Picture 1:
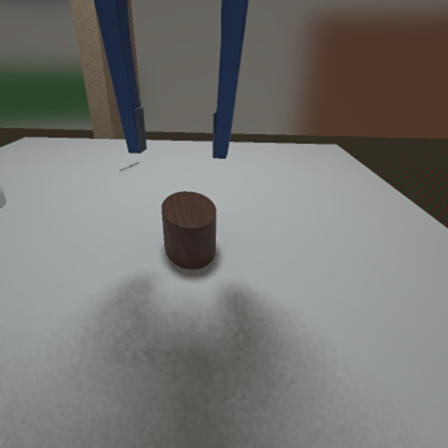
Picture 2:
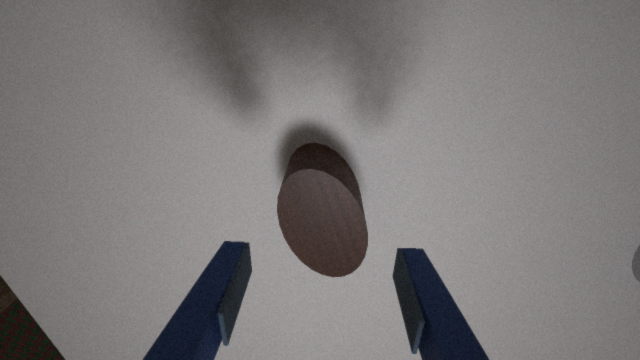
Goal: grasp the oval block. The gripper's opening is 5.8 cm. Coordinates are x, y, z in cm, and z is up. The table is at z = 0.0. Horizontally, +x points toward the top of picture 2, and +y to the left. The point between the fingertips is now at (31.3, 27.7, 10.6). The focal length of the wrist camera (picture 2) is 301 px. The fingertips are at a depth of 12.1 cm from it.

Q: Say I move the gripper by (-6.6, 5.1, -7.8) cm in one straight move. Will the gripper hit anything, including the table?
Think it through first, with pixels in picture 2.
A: Path of the gripper's tip: (322, 259) to (255, 254)
Height above the table: 10.6 cm to 2.8 cm
After 9.1 cm, a finger hits the oval block at (308, 248).
Answer: Yes.

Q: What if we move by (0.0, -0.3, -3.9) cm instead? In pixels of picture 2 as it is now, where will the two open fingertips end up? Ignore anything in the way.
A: (274, 206) and (385, 210)

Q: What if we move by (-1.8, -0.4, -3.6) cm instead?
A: (276, 238) and (384, 242)

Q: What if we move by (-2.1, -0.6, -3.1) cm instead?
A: (279, 248) and (389, 252)

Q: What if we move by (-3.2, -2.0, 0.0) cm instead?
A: (301, 313) and (430, 319)

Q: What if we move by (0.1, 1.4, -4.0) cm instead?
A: (242, 203) and (353, 207)

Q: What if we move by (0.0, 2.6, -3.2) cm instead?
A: (215, 212) and (330, 217)

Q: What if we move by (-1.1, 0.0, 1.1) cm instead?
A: (247, 298) and (396, 304)

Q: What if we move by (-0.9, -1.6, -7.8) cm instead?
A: (304, 186) and (394, 189)
